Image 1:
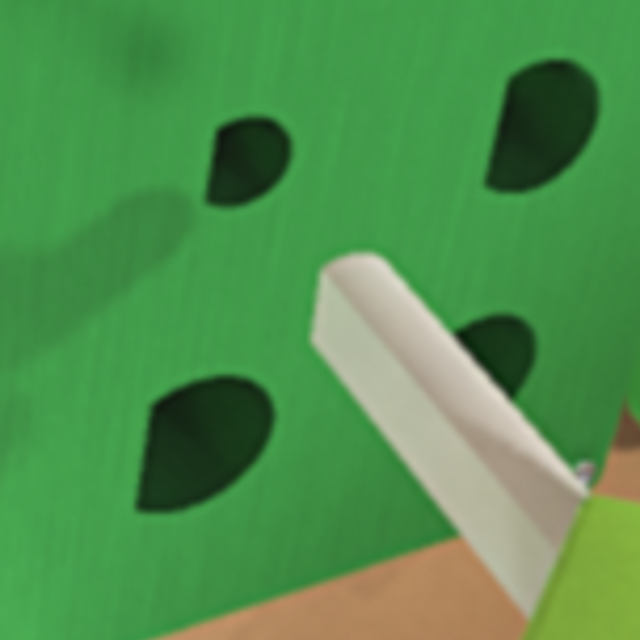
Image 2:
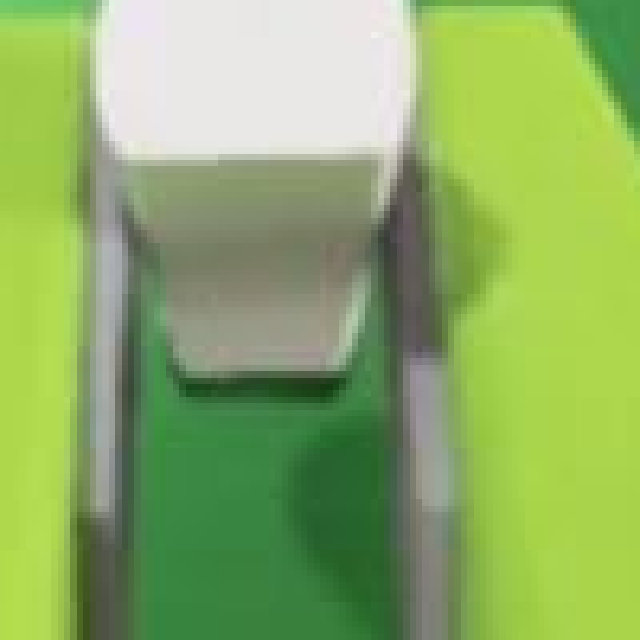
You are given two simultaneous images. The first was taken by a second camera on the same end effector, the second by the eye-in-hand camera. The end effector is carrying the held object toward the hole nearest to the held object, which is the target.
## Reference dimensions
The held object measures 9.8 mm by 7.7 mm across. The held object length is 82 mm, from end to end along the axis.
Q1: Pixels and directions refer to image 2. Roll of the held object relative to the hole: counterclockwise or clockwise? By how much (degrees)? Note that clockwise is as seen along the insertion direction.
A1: 2° counterclockwise
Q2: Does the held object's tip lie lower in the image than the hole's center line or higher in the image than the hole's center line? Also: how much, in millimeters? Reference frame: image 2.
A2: 1.0 mm lower
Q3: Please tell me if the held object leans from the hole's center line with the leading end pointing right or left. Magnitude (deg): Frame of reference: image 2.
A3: 0°
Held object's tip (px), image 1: (344,298)
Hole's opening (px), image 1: (242,162)
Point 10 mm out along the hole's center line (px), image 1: (282,211)
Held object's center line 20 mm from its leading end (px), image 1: (451,427)
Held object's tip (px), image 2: (260,317)
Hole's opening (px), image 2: (261,340)
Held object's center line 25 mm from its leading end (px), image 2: (259,265)
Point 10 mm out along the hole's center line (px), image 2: (260,324)
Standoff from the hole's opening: 25.7 mm
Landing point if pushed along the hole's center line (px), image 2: (261,358)
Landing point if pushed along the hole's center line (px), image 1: (232,164)
